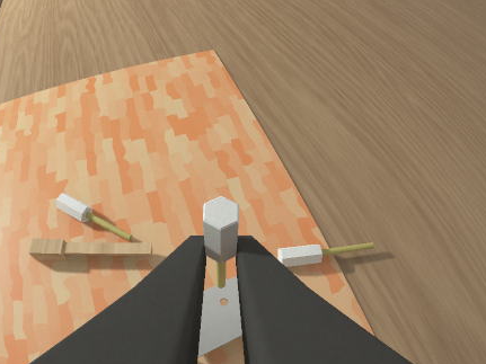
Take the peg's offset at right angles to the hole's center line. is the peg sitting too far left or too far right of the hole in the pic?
too far left
